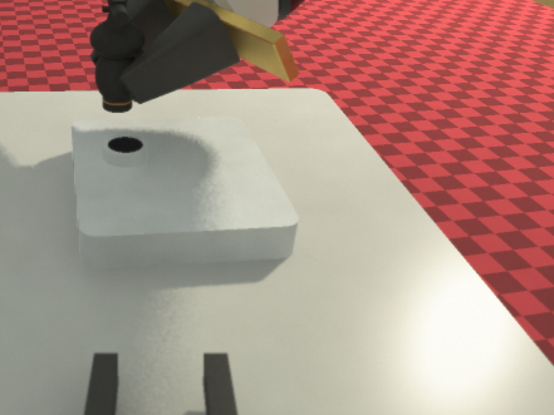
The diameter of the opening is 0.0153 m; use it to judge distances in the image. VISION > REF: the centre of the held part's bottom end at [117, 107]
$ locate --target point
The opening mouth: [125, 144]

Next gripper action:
Shift the held part 3.5 mm to the right and 15.4 mm toward the viewer. Then push it straight in.
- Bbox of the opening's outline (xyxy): [107, 136, 142, 152]
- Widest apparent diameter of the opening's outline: 35 px
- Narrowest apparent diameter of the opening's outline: 16 px
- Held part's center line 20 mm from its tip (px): [117, 63]
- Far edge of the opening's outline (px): [125, 136]
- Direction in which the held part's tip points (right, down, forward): [-0.03, 0.85, 0.53]
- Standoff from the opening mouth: 10.8 mm
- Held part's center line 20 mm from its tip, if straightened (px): [117, 63]
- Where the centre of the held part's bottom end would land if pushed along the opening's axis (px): [117, 129]
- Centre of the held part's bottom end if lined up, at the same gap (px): [125, 121]
